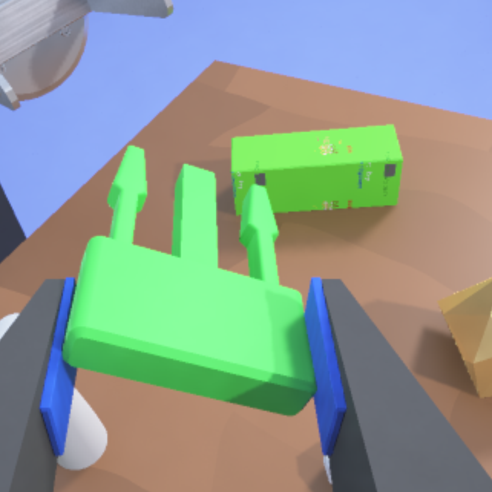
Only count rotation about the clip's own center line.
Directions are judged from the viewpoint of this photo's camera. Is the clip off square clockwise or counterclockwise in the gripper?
clockwise
